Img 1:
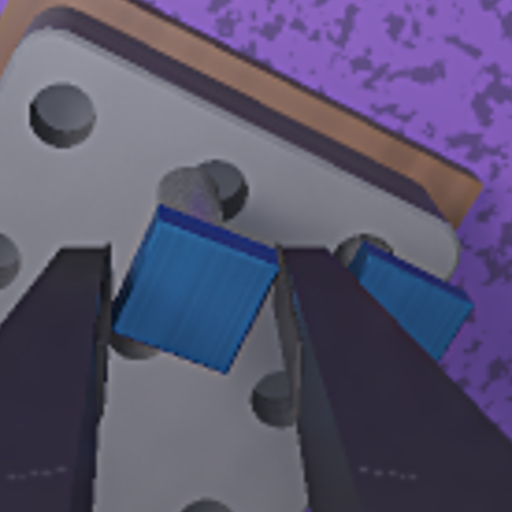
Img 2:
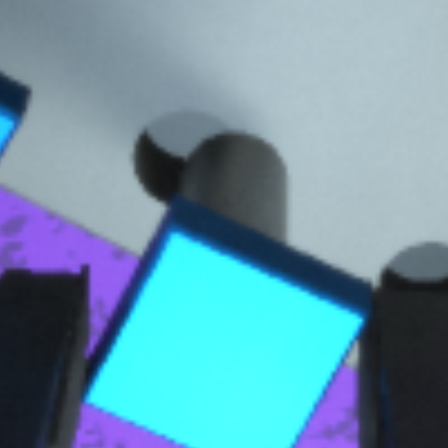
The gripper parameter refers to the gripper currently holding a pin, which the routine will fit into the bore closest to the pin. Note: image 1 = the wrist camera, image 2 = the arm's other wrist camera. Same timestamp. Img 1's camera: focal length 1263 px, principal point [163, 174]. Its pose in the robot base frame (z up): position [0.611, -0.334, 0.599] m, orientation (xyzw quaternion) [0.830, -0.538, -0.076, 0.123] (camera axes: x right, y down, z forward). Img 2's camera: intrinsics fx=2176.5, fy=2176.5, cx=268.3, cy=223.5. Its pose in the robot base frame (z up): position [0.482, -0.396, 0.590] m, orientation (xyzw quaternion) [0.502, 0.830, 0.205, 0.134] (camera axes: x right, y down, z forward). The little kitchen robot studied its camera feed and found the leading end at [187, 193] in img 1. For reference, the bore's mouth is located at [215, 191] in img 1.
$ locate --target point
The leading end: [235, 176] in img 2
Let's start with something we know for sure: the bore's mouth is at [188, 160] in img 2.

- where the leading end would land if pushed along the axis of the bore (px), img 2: [235, 167]
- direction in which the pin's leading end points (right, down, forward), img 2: [0.01, -0.40, 0.92]
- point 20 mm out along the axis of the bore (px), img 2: [176, 272]
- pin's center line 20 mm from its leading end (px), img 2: [229, 272]
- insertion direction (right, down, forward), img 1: [-0.01, -0.29, 0.96]
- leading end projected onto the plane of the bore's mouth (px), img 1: [187, 189]
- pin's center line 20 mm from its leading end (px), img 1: [190, 249]
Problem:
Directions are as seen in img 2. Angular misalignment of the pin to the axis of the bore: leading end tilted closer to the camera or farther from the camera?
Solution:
farther
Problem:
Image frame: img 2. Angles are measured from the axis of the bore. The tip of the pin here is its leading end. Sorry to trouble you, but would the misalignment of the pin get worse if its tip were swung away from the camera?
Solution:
Yes
